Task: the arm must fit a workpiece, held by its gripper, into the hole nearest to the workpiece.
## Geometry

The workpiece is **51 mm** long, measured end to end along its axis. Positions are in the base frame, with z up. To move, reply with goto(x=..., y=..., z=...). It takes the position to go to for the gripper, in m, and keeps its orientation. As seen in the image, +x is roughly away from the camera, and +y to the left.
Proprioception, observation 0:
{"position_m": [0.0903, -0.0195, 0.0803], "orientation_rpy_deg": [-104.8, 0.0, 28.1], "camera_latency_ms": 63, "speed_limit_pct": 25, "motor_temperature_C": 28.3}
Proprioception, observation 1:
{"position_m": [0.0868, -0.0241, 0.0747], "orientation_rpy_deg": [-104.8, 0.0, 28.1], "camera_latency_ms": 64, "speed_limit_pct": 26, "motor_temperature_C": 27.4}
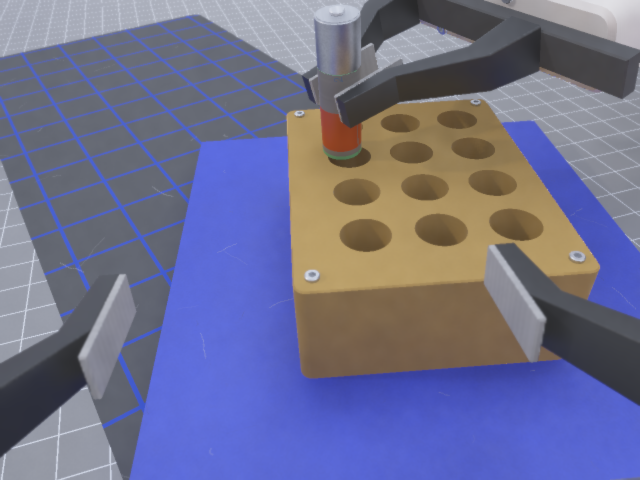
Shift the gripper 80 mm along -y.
goto(x=0.0868, y=-0.1041, z=0.0747)
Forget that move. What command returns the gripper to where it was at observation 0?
goto(x=0.0903, y=-0.0195, z=0.0803)
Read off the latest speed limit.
26%
